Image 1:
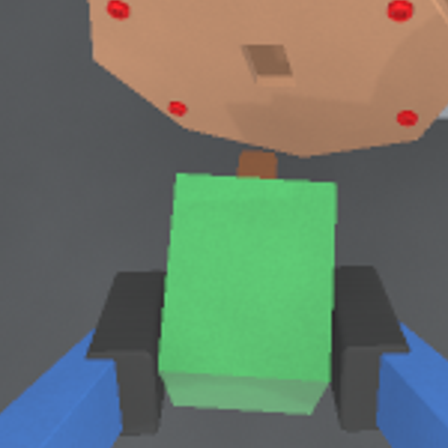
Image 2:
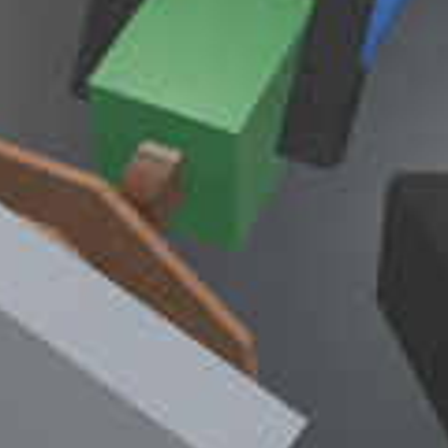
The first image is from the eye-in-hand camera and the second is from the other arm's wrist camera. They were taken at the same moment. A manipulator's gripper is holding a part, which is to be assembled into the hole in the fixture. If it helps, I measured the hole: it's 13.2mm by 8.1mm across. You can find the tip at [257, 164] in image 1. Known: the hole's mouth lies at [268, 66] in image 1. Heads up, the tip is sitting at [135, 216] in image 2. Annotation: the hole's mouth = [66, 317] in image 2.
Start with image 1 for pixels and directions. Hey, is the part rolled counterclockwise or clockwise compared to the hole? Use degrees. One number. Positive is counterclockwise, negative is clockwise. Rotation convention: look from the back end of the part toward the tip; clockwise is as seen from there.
-14
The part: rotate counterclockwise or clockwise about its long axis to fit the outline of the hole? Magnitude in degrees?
Counterclockwise, 14°
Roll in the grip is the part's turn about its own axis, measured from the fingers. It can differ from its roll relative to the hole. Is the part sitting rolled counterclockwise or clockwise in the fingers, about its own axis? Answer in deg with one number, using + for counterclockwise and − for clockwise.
-1
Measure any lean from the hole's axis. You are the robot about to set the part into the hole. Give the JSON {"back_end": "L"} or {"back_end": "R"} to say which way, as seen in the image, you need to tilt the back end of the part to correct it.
{"back_end": "L"}
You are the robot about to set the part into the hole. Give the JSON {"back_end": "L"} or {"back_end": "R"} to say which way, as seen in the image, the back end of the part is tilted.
{"back_end": "R"}
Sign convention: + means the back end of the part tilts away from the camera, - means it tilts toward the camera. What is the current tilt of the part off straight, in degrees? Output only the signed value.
-3
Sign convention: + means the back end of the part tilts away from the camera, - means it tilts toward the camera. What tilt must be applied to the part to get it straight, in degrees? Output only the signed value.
+3
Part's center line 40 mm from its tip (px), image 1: [243, 386]
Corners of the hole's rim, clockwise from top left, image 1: [239, 44], [283, 45], [296, 86], [255, 85]
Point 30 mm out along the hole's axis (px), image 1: [238, 216]
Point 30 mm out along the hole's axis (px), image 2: [178, 187]
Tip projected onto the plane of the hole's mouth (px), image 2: [57, 306]
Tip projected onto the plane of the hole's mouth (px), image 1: [277, 63]
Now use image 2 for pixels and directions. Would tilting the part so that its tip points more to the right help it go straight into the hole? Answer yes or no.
no
